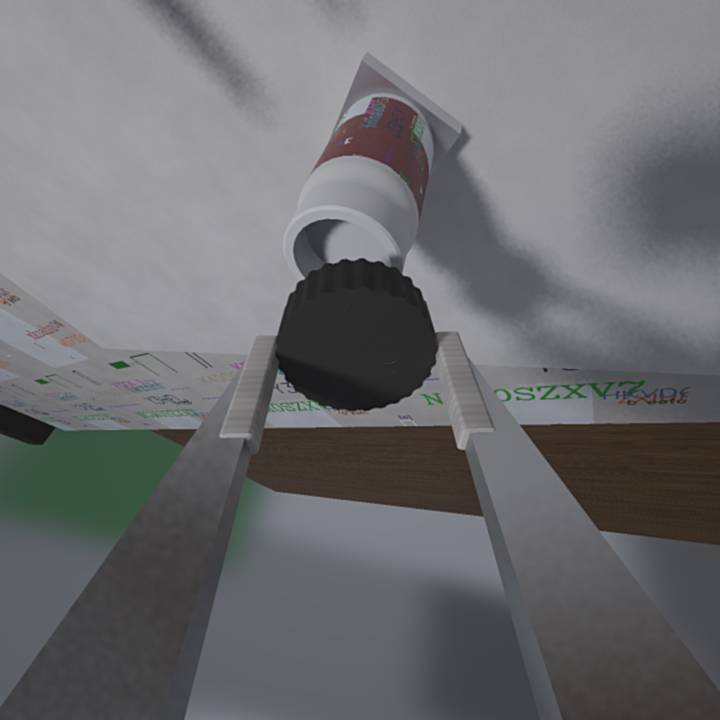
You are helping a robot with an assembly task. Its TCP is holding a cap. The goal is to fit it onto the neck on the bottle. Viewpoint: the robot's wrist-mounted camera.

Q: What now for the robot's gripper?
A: Tilt the cap's tail end 8.8° left and 18.5° away from the camera, pivoting on its leading end. Shift the cap 0.0113 m left and 0.0043 m toward the camera. Then guide it straight on.
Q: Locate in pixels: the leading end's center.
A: (356, 326)
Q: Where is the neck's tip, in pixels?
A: (341, 264)
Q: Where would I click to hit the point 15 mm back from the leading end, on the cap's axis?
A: (356, 355)
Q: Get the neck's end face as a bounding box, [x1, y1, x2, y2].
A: [285, 209, 399, 305]
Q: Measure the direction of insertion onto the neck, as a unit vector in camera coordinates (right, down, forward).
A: [0.22, -0.81, 0.54]
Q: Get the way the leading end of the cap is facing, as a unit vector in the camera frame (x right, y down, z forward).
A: [-0.01, -0.66, 0.75]
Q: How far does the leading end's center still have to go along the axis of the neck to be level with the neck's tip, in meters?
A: 0.0200 m
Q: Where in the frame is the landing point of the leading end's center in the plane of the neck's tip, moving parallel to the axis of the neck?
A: (369, 283)
